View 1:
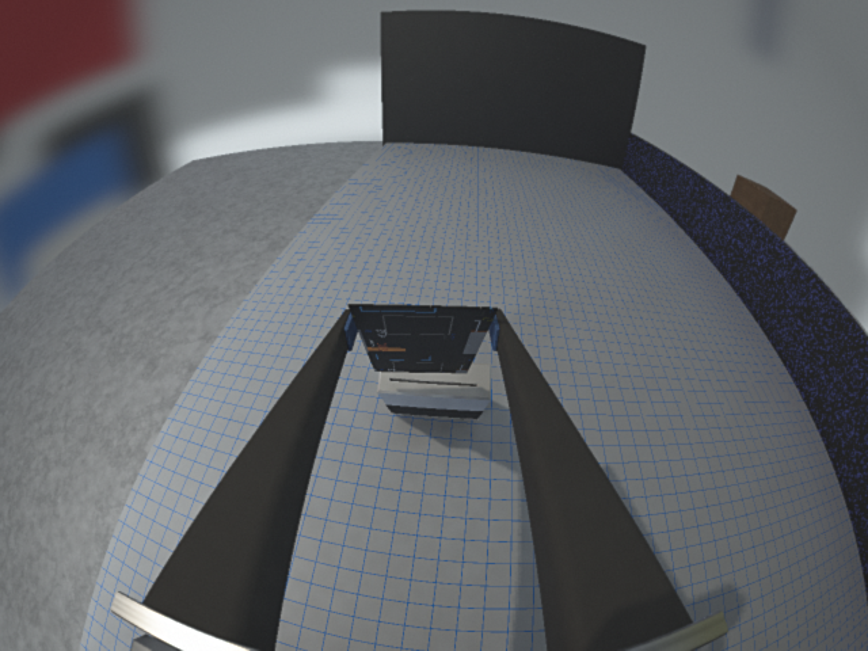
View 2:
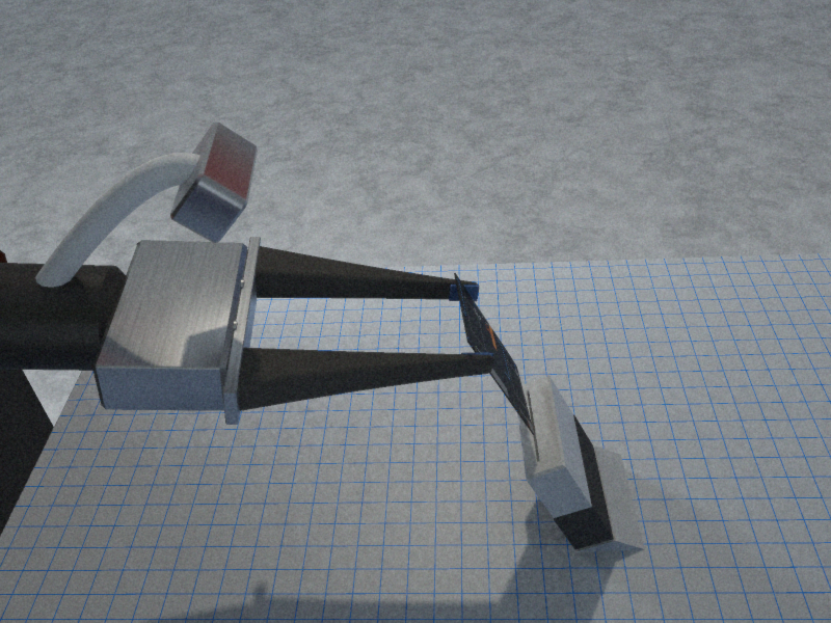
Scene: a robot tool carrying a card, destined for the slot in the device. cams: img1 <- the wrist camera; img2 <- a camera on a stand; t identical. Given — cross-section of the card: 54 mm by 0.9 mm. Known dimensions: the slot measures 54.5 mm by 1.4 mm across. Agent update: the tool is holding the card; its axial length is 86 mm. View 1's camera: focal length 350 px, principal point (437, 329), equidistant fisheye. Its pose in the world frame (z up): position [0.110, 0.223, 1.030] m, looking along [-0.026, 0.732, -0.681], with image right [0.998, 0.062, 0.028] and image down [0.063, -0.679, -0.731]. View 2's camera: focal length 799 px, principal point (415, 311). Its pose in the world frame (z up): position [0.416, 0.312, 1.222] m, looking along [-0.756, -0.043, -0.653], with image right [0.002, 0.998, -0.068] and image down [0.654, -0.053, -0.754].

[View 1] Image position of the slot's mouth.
(433, 382)
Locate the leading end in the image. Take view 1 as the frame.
(420, 372)
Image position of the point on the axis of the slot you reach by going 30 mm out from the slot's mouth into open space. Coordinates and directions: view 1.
(432, 369)
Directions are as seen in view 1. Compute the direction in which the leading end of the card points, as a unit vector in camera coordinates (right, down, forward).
[-0.05, 0.39, 0.92]
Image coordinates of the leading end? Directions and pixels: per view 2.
(524, 398)
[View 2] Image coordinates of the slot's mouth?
(532, 424)
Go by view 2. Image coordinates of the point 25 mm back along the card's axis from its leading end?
(507, 374)
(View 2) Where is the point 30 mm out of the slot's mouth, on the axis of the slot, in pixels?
(512, 393)
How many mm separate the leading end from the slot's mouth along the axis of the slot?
15 mm
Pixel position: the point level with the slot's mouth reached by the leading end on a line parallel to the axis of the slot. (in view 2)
(534, 413)
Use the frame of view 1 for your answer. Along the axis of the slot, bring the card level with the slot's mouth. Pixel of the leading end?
(422, 378)
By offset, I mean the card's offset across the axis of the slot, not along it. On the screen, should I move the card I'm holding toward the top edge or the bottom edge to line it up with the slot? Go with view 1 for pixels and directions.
bottom
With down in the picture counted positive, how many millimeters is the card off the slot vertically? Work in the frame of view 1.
-3 mm
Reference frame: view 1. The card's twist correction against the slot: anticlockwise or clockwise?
The twist correction is clockwise.
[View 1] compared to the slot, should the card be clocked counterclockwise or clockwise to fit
clockwise
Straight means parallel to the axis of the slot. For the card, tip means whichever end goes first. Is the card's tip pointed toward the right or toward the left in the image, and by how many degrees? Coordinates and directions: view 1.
Toward the left, 3°
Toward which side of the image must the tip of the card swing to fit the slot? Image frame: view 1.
Right
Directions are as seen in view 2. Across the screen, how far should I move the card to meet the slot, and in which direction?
4 mm to the left
